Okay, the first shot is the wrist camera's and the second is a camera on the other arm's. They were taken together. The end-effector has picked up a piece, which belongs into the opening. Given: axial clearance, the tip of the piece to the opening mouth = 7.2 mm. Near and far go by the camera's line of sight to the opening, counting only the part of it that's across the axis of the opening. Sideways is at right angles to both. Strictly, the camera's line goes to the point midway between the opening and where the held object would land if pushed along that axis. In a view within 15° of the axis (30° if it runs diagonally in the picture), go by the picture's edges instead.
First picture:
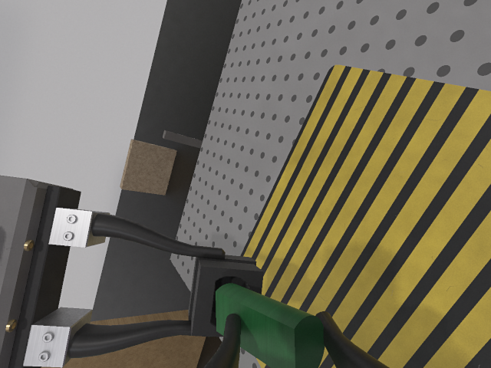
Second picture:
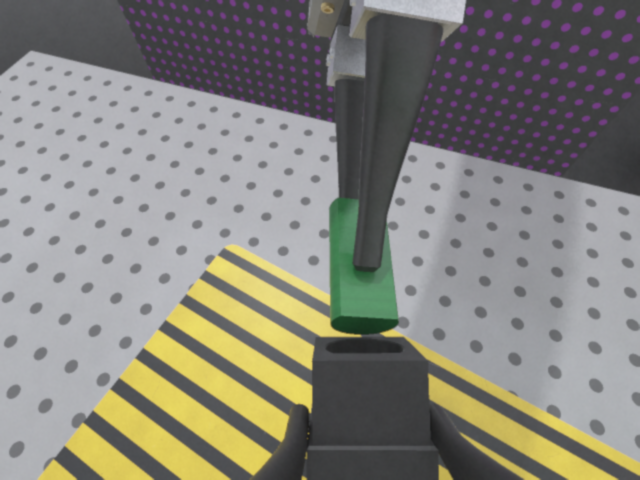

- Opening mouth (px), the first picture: (229, 302)
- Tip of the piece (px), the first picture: (227, 307)
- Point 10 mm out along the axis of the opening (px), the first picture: (232, 309)
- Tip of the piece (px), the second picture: (364, 324)
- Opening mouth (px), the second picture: (363, 346)
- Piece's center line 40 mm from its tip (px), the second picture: (357, 217)
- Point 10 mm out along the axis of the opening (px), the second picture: (363, 313)
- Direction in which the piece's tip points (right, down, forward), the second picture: [0.00, 0.84, -0.54]
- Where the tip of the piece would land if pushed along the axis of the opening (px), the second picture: (364, 348)
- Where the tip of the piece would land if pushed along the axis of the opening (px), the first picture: (225, 302)
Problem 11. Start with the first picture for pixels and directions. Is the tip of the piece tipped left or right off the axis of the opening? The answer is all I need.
Left
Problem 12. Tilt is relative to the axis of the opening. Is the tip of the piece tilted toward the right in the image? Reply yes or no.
no
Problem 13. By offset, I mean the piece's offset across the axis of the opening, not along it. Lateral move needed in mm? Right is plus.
2 mm
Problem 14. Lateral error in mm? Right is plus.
-2 mm
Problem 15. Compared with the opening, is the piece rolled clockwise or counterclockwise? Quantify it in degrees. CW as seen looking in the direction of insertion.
Counterclockwise, 10°
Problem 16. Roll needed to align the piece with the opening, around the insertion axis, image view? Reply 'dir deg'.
cw 10
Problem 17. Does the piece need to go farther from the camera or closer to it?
Farther from the camera, by 1 mm.
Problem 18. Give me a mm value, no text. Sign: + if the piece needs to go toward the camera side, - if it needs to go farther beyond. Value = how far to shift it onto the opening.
-1
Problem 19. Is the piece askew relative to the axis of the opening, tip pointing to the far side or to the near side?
Near side
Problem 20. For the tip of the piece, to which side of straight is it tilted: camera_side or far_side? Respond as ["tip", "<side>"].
["tip", "camera_side"]
